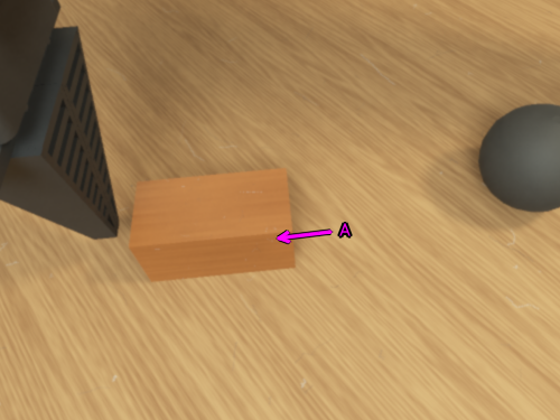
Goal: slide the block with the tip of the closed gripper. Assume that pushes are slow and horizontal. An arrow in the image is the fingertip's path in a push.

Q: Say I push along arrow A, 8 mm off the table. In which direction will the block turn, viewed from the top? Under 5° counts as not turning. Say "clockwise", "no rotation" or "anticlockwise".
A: no rotation
